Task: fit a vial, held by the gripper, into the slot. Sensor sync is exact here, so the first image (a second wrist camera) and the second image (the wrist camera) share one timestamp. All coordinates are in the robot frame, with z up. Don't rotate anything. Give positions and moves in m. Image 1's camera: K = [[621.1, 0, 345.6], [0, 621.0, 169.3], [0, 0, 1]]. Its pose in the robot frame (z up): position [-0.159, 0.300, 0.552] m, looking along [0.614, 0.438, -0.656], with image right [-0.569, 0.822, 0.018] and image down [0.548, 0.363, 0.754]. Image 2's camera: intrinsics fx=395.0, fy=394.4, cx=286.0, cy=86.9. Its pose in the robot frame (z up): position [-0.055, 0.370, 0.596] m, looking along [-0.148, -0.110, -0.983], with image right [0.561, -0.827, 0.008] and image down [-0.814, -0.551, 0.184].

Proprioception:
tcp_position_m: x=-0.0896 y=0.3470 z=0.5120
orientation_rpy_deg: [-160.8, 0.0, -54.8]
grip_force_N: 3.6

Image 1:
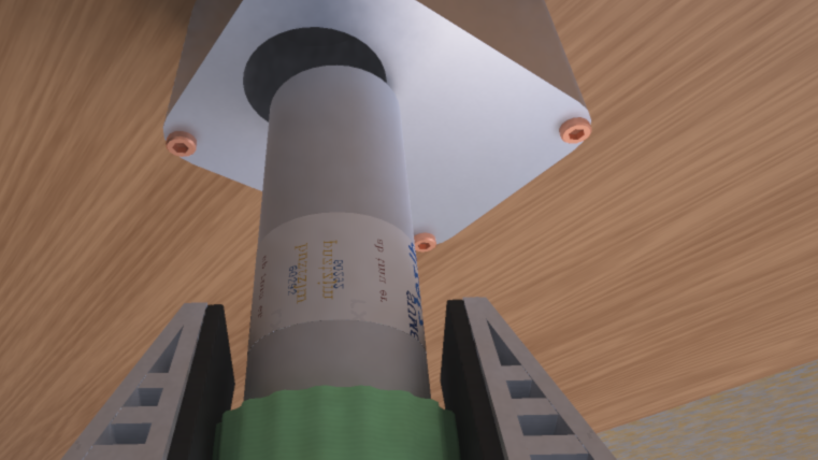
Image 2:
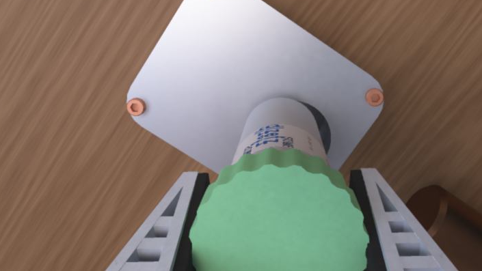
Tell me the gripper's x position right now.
-0.0896
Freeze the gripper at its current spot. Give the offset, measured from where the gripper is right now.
x=0.0000 y=0.0000 z=0.0000
